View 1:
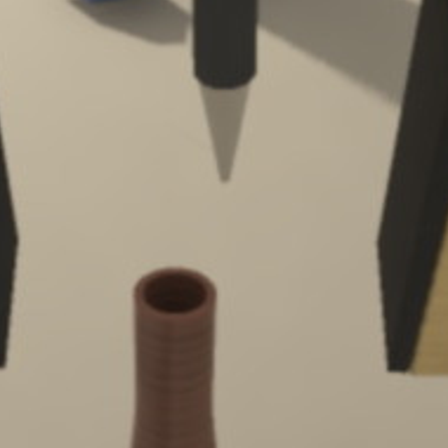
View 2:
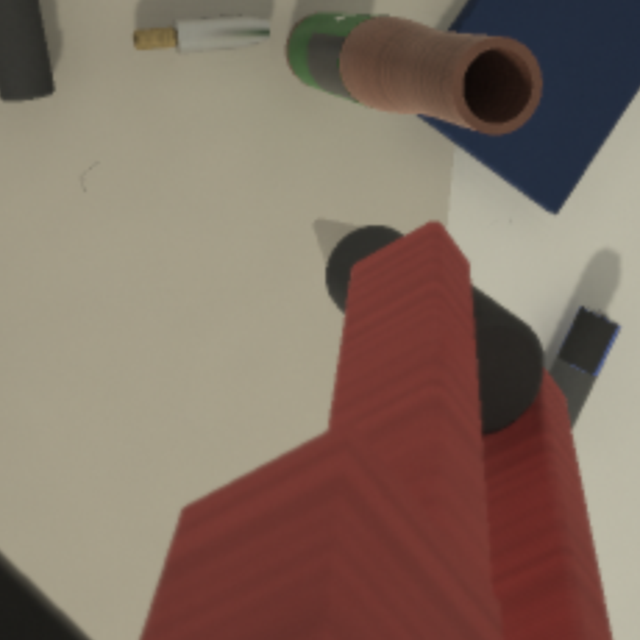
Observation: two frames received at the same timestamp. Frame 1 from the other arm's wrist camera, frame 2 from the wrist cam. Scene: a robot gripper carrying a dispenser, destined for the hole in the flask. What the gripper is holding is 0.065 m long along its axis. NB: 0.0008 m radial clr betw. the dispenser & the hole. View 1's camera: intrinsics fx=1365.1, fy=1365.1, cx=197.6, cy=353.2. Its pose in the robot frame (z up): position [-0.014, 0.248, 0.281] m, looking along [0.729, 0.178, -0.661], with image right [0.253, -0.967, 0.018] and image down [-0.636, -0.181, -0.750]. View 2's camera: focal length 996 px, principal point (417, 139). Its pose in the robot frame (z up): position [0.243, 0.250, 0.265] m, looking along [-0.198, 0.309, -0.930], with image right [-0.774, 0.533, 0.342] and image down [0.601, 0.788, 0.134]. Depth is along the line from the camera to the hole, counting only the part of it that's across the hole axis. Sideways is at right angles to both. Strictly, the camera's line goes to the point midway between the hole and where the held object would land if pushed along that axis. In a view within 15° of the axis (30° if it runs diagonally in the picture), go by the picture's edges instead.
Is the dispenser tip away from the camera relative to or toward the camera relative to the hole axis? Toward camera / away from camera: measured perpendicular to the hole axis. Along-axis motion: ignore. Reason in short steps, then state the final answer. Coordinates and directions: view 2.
View 2: tip at (319, 225), hole at (497, 86)
View 1: tip at (224, 179), hole at (174, 293)
Let g be the gap along the axis, d the offset away from view 2's camera, and s the offset downward in view 2
s ≈ 33.2 mm
In view 2 it looks -23.6 mm out along the axis: 0.42 g + 0.88 d - 0.21 s = -23.6
In view 1 it looks 25.1 mm out along the axis: 0.78 g - 0.16 d + 0.61 s = 25.1
Solving: g = 2.1 mm, d = -19.9 mm
Answer: Toward

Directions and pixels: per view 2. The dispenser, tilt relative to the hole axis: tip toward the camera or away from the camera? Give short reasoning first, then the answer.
Tip at (319, 225)
50 mm back along its center line: (435, 328)
If it were straight, that would be at (428, 318)
The difference has a component of 11.3 px away from the camera
At about 7.79 px/mm, that's 11.3 / 7.79 = 1.5 mm
Its tail end leans asin(1.5 / 50) = 2° that way, so its tip points toward the camera
Answer: Toward
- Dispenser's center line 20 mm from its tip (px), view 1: (224, 100)
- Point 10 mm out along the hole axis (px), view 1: (175, 253)
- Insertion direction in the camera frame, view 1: [-0.02, 0.75, 0.66]
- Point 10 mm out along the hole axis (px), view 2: (523, 91)
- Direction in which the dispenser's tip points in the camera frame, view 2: [-0.36, -0.16, 0.92]
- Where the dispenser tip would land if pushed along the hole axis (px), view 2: (316, 222)
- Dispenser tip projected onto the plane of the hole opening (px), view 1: (224, 188)

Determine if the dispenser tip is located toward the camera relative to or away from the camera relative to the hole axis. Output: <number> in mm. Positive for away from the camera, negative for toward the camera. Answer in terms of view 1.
37.5

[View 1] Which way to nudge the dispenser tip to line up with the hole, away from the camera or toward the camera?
Toward
